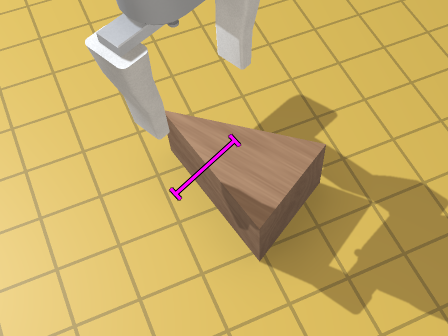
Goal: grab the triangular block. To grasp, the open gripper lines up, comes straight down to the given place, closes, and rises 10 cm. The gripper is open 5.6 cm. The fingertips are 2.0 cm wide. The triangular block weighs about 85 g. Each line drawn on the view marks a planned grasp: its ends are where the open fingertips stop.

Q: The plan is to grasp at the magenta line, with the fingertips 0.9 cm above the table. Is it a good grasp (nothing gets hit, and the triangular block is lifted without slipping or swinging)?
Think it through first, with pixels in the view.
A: Open fingertips: (175, 193) and (234, 140)
Way in: clear.
The fingers overlap it by 3.3 cm from their tips.
Width at the pads: 2.8 cm
Once gripped, the pads press on it about 20° from head-on.
Weight: about 85 g
Center of mass: (248, 178), 3.2 cm horizontally from the middle of where it's gripped
The pads can hold that.
Answer: Yes
